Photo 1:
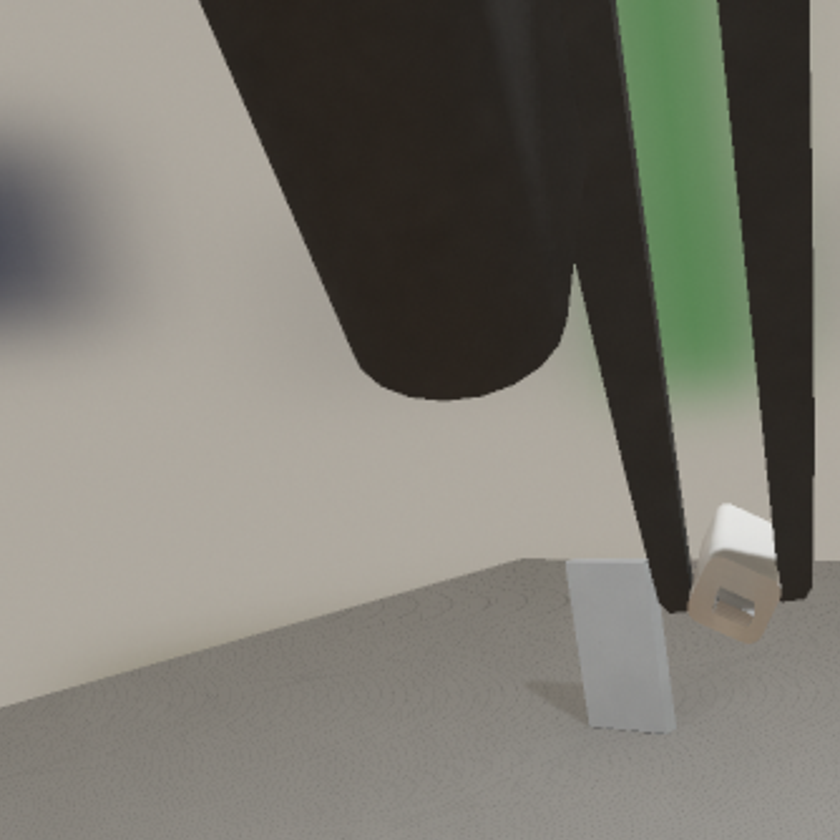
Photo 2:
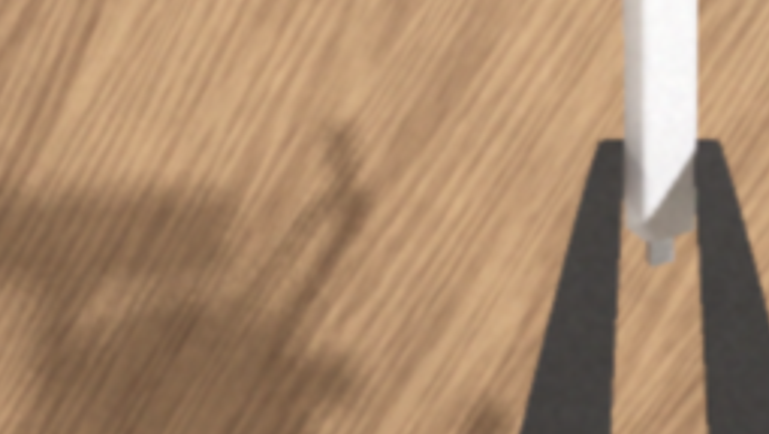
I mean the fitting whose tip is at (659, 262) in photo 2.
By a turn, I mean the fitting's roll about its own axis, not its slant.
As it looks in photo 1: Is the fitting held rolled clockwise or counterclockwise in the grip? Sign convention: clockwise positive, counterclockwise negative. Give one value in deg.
31
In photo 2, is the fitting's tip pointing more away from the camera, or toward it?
away
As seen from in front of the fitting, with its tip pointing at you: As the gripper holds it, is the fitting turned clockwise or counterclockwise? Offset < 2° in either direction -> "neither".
clockwise
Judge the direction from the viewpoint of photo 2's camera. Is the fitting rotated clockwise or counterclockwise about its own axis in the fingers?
counterclockwise
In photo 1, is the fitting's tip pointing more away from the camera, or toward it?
toward
